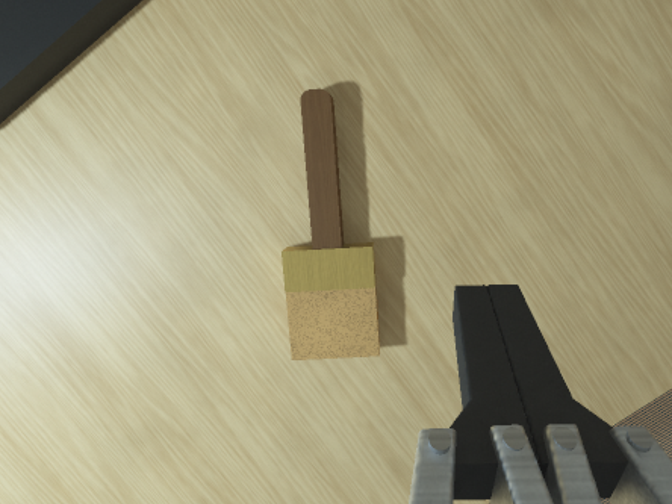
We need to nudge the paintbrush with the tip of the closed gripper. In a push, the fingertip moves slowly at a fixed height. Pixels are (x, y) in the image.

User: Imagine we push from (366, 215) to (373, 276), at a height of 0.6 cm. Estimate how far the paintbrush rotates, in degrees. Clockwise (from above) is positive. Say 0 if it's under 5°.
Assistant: 14
